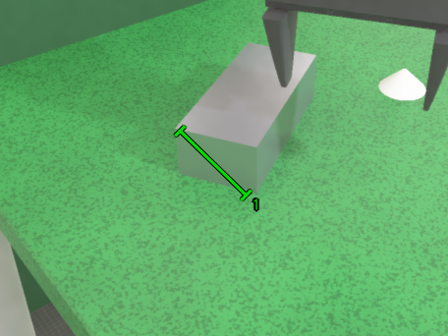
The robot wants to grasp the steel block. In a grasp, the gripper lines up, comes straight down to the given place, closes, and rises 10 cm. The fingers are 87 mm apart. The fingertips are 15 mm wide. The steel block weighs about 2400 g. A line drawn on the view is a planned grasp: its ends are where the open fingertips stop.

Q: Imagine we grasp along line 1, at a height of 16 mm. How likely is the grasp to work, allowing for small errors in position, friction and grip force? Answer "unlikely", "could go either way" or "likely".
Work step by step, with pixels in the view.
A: Open fingertips: [180, 130] and [246, 195]
Way in: clear.
The fingers overlap it by 24 mm from their tips.
They meet a corner or a slope.
That's too steep for friction to hold.
Answer: unlikely
